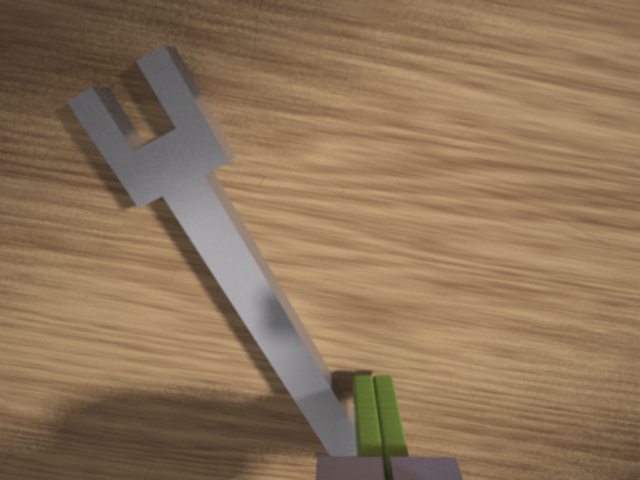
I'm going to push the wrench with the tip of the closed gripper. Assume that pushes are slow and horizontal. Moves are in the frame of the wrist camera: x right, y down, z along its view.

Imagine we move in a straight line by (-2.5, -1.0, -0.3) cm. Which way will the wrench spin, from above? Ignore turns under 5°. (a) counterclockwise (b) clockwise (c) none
b
